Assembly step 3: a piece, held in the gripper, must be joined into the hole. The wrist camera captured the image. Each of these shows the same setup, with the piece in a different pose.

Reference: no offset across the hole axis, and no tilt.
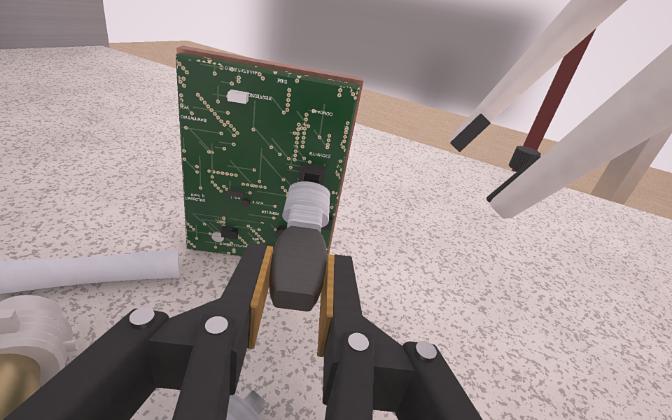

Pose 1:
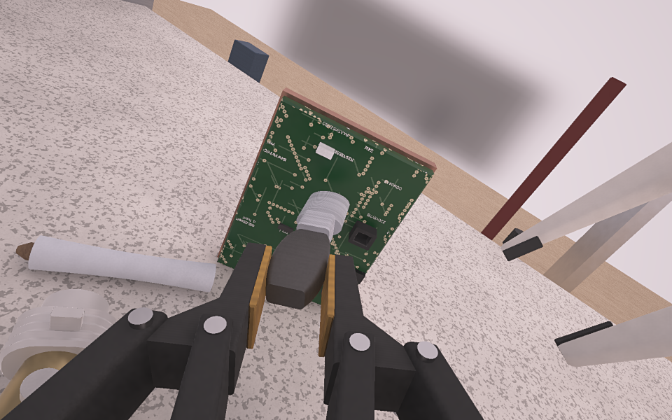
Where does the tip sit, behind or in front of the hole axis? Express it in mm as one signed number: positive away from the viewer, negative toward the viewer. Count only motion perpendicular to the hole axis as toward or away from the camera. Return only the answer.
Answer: -23.0

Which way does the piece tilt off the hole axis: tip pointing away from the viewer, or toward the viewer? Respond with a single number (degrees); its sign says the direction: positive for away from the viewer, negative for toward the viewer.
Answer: 3

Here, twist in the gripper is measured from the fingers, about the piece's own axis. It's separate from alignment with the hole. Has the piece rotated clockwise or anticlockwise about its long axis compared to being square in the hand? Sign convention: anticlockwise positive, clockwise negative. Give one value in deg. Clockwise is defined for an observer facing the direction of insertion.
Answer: 3
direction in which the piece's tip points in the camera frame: [0.17, -0.43, 0.89]

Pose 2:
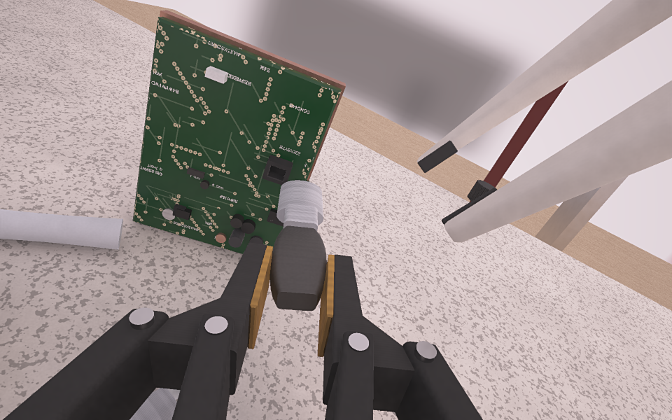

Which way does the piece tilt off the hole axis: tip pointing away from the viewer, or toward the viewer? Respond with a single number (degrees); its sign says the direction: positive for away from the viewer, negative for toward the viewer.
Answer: 0

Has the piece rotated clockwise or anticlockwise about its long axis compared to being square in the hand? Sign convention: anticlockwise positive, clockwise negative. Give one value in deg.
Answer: 0
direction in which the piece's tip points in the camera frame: [-0.06, -0.53, 0.85]

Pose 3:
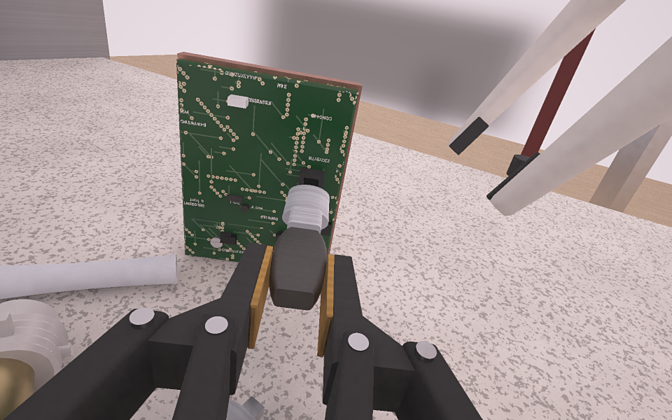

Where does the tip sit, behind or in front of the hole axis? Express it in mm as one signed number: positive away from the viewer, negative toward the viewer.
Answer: 0.2

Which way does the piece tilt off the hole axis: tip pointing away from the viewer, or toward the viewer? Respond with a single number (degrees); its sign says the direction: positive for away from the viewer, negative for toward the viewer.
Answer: 0

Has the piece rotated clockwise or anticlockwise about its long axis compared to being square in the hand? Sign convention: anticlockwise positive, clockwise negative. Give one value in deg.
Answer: 0
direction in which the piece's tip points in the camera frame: [0.00, -0.49, 0.87]

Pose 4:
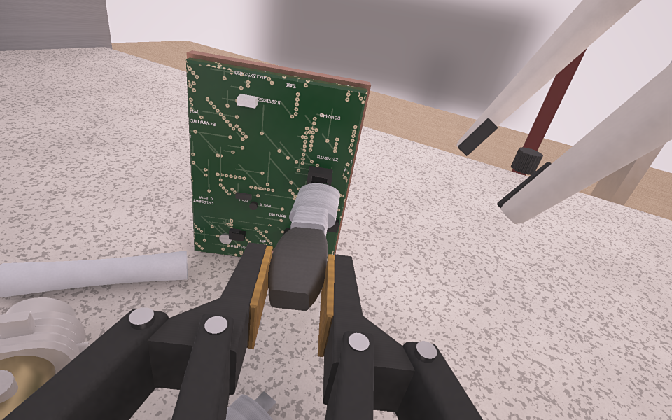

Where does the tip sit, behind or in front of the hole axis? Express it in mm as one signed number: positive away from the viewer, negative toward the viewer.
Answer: -1.4

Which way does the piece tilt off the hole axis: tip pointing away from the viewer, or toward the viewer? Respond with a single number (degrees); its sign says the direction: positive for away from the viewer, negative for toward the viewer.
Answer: 0

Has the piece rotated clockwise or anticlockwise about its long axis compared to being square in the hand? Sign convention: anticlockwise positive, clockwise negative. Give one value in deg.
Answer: 6
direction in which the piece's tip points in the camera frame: [0.09, -0.50, 0.86]

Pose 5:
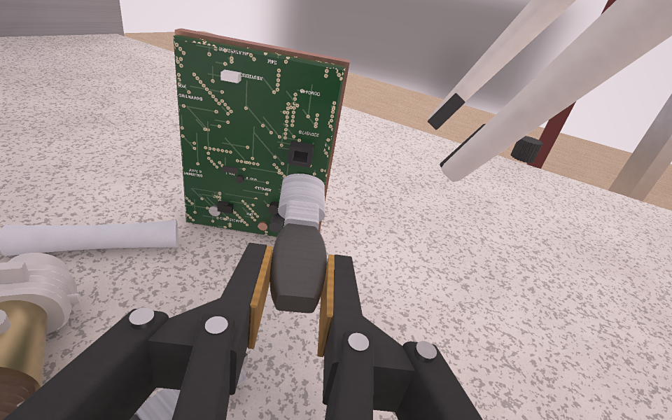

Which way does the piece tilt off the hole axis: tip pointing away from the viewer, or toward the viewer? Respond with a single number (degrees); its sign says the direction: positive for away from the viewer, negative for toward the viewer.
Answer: -2

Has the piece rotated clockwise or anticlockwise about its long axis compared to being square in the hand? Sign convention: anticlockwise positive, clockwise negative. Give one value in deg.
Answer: -1
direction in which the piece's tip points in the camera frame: [-0.04, -0.58, 0.81]
